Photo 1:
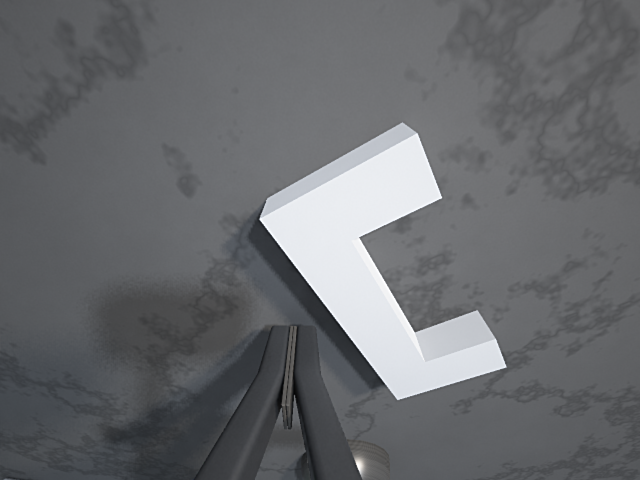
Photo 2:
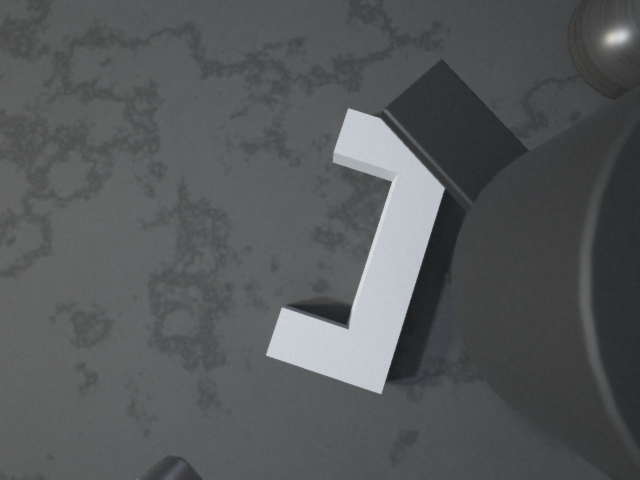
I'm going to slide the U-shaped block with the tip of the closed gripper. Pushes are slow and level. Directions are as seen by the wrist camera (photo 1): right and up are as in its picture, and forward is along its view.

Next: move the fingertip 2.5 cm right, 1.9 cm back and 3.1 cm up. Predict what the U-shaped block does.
It slides, and turns clockwise by about 25° (seen from above).
